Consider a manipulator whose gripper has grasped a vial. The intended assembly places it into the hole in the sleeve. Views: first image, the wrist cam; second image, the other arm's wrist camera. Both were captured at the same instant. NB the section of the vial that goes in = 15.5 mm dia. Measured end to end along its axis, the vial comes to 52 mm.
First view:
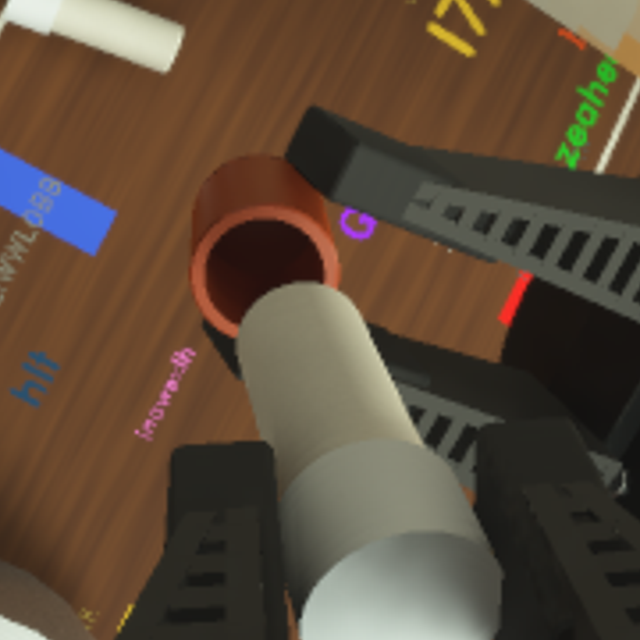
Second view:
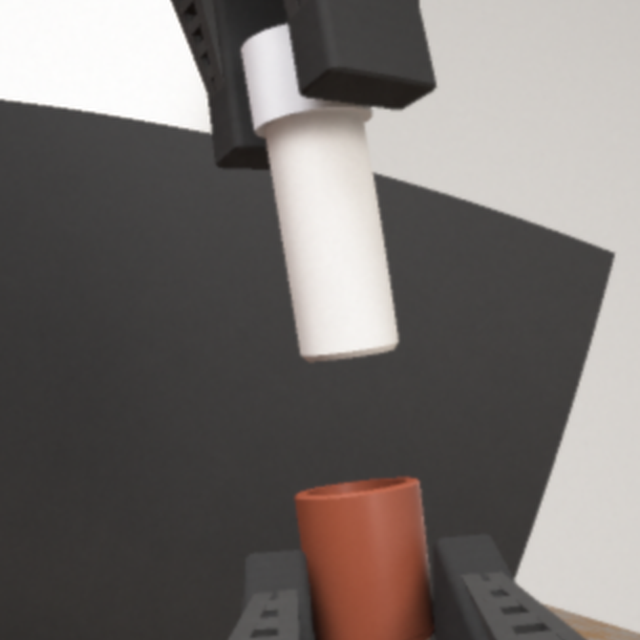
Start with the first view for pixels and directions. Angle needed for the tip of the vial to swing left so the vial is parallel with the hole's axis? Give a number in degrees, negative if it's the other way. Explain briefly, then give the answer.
Tip at [298, 336]
50 mm back along its center line: [400, 603]
If it were straight, that would be at [332, 569]
The difference has a component of 65.1 px right
At about 11.54 px/mm, that's 65.1 / 11.54 = 5.6 mm
Its rear end leans asin(5.6 / 50) = 6° that way, so its tip points left
Final answer: -6

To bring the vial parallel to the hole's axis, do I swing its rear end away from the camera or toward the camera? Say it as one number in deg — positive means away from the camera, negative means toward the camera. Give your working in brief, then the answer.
If it were straight, the vial would be seen about 24° from end-on
It's seen about 30° from end-on
Its rear end leans 30 - 24 = 6° away from the camera, so its tip points toward the camera
Final answer: -6
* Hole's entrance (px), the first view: [264, 275]
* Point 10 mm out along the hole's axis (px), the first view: [267, 303]
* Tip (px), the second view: [350, 354]
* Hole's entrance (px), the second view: [356, 486]
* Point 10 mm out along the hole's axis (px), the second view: [348, 425]
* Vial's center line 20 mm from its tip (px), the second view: [331, 229]
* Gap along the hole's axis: 21.2 mm
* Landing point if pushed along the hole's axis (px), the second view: [368, 487]
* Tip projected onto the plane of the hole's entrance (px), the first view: [289, 274]

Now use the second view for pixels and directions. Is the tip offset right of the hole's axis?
Yes
